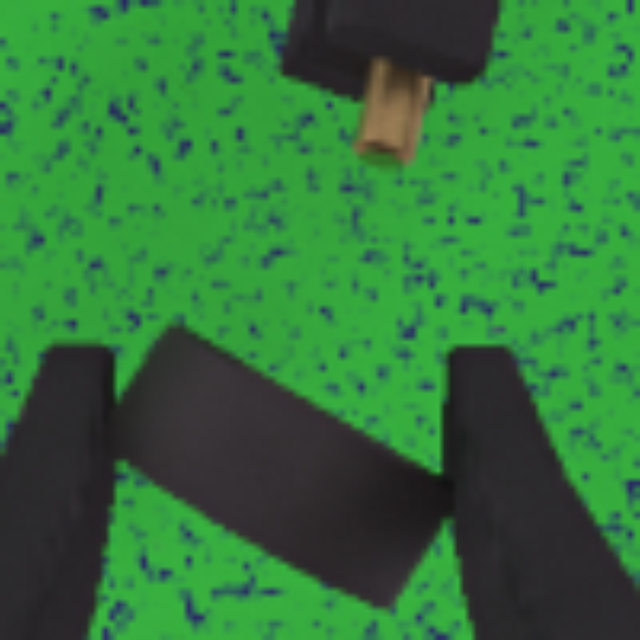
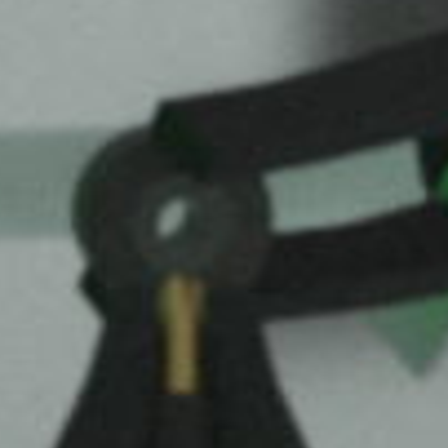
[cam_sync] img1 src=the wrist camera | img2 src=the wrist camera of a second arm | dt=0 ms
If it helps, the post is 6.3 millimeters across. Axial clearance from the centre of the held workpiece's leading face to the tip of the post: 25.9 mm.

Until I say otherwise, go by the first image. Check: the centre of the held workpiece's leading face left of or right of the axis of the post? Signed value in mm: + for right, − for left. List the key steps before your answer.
Leading end at (318, 405), post at (381, 160)
Gap along the axis ≈ 25.9 mm
Pushed straight on, it lands at (374, 158)
Its miss has a component of 6.7 px left
Scale that way ≈ 10.2 px/mm
Offset = 6.7 / 10.2 = 0.7 mm
=> -0.7
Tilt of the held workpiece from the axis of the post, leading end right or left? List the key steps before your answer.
Leading end at (318, 405)
10 mm back along its center line: (261, 493)
If it were straight, that would be at (294, 505)
The difference has a component of 35.0 px left
At about 10.95 px/mm, that's 35.0 / 10.95 = 3.2 mm
Its back end leans asin(3.2 / 10) = 19° that way, so its leading end points right
=> right
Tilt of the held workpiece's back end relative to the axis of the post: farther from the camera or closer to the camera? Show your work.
If it were straight, the held workpiece would be seen about 79° from end-on
It's seen about 90° from end-on
Its back end leans 90 - 79 = 11° farther from the camera, so its leading end points closer to the camera
=> farther
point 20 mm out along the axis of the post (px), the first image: (338, 350)
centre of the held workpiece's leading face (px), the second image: (183, 224)
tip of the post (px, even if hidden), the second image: (182, 292)
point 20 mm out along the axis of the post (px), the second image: (183, 235)
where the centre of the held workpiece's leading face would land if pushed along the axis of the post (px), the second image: (182, 296)
